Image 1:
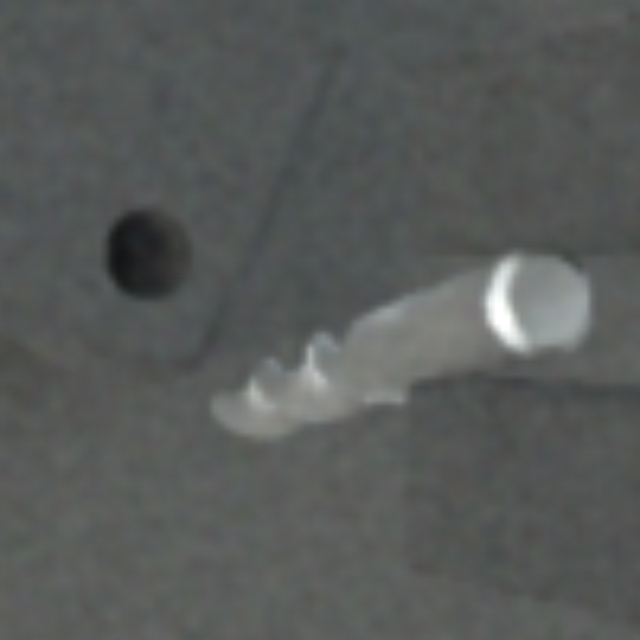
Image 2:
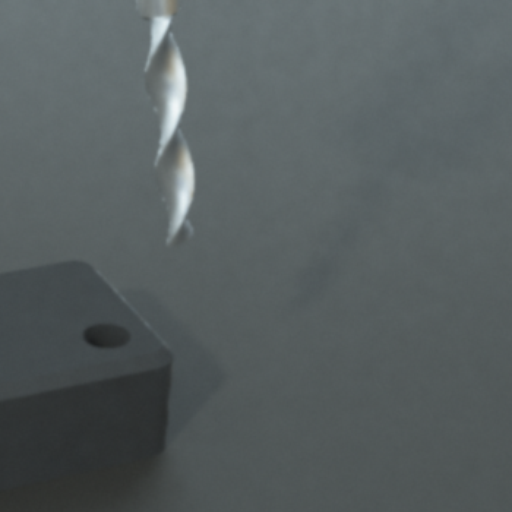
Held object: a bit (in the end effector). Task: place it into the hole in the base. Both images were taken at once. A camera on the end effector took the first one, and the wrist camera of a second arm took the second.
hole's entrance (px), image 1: (148, 254)
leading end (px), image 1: (246, 407)
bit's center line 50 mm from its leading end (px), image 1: (479, 324)
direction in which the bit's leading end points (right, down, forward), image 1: [-0.13, 0.11, 0.99]
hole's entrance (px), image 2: (106, 335)
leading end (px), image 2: (179, 238)
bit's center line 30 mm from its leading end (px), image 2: (161, 36)
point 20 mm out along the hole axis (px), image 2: (112, 218)
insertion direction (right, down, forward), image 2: [0.02, 0.84, 0.54]
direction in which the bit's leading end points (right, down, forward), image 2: [0.18, 0.82, 0.54]
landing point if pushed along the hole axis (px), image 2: (170, 362)
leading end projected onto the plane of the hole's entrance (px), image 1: (154, 403)
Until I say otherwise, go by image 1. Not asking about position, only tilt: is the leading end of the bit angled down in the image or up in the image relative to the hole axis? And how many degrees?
down, 6°
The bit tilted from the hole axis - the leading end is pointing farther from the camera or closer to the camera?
farther
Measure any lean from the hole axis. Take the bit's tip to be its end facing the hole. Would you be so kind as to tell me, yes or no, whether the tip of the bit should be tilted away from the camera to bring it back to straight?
No
